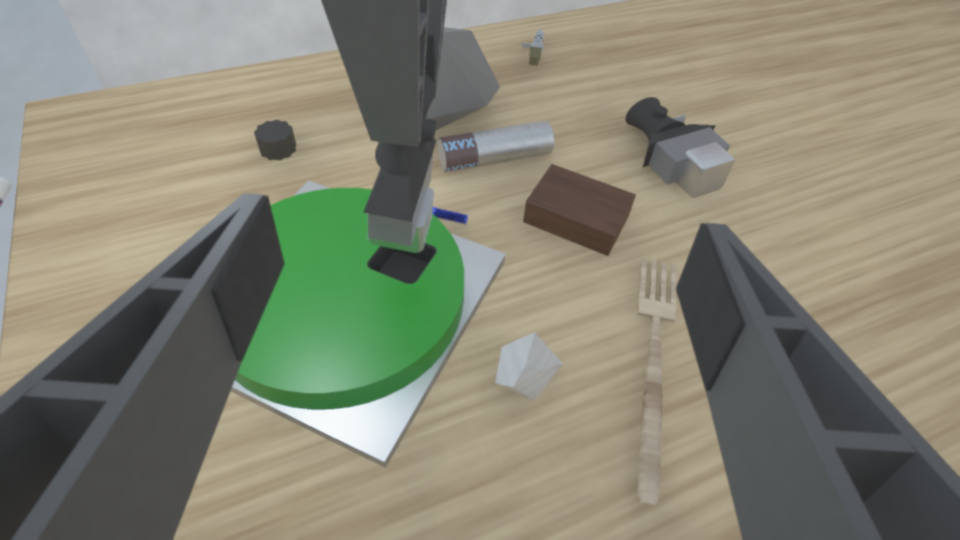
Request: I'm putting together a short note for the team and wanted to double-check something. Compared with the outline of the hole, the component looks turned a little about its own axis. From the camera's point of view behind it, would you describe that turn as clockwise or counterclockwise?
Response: Counterclockwise
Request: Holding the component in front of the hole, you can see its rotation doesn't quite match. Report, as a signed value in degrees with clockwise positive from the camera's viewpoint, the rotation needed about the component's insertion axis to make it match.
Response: +16.6 degrees
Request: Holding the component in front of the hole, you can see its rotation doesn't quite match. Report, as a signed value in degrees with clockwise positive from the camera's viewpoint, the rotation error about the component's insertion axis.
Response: -16.6 degrees
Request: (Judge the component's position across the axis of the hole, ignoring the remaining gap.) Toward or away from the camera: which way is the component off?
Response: Toward the camera
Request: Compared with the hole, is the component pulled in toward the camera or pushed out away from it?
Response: Pulled in
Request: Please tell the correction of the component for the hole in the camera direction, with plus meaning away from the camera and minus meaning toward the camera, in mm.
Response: +4.2 mm
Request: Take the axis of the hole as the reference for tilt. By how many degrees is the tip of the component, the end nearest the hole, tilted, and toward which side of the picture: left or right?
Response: 4.6° to the left
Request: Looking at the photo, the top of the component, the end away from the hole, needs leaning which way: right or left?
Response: left
